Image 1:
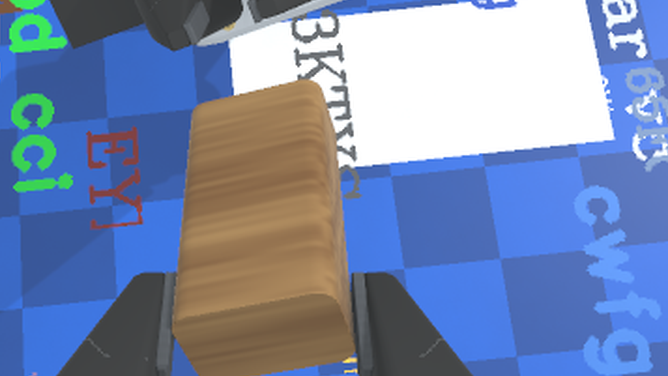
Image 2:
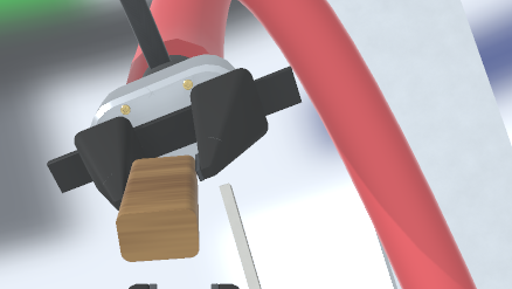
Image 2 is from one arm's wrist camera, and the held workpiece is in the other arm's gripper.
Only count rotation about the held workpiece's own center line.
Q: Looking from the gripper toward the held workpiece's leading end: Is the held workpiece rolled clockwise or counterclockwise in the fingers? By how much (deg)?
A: Counterclockwise, 17°

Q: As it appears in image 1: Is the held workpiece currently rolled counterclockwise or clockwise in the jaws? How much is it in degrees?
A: Counterclockwise, 17°

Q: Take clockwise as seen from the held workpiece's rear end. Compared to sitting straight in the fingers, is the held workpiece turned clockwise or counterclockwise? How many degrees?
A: Counterclockwise, 17°
